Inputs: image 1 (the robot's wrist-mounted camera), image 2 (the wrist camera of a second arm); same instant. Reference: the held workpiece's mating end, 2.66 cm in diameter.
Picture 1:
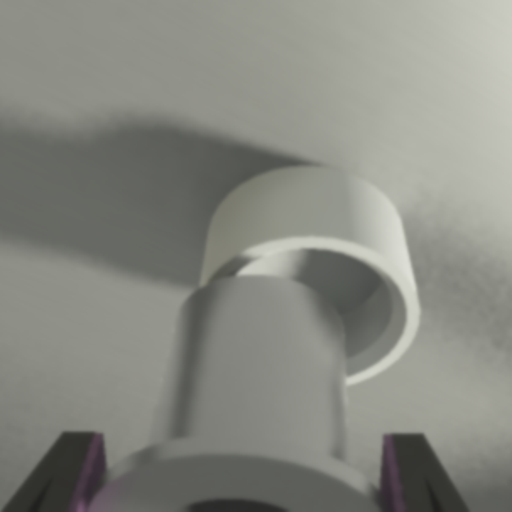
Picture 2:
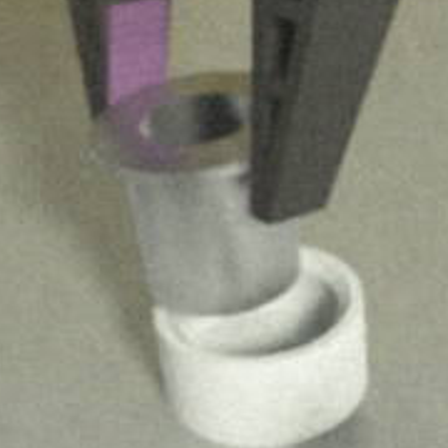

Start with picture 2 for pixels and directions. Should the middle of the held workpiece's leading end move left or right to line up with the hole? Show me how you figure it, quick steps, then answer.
Leading end at (224, 273), hole at (257, 300)
Gap along the axis ≈ 2.4 mm
Pushed straight in, it lands at (226, 284)
Its miss has a component of 28.7 px left
Scale that way ≈ 5.84 px/mm
Offset = 28.7 / 5.84 = 4.9 mm
Final answer: Right

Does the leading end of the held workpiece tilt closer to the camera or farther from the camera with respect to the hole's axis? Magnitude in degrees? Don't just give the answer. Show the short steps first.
If it were straight, the held workpiece would be seen about 56° from end-on
It's seen about 58° from end-on
Its tail end leans 58 - 56 = 2° farther from the camera, so its leading end points closer to the camera
Final answer: Closer, 2 deg

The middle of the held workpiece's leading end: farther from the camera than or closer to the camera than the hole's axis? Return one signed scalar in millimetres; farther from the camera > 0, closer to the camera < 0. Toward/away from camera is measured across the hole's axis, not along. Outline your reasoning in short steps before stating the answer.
Picture 2: leading end at (224, 273), hole at (257, 300)
Picture 1: leading end at (259, 334), hole at (307, 320)
Let g be the gap along the axis, d the offset away from picture 2's camera, and s the offset to the right in picture 2
s ≈ -4.9 mm
In picture 2 it looks 5.2 mm out along the axis: 0.82 g + 0.57 d + 0.01 s = 5.2
In picture 1 it looks 1.9 mm out along the axis: 0.76 g - 0.41 d - 0.51 s = 1.9
Solving: g = 2.4 mm, d = 5.8 mm
Final answer: 5.8

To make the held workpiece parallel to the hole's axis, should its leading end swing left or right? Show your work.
Leading end at (224, 273)
20 mm back along its center line: (207, 170)
If it were straight, that would be at (211, 171)
The difference has a component of 3.9 px left
At about 6.14 px/mm, that's 3.9 / 6.14 = 0.6 mm
Its tail end leans asin(0.6 / 20) = 2° that way, so its leading end points right
Final answer: Left
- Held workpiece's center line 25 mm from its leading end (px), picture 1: (243, 501)
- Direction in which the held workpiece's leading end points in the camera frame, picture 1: [0.04, -0.52, 0.85]
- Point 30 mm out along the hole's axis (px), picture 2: (239, 142)
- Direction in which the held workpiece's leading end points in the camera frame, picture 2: [0.15, 0.81, 0.56]
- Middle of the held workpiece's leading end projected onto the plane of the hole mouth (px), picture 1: (259, 322)

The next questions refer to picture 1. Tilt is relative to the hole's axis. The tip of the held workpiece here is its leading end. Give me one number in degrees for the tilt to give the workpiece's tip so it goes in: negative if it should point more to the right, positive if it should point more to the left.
+2°

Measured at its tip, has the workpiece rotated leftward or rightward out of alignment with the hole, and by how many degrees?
Rightward, 2°

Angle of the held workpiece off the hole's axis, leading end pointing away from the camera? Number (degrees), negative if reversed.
-1
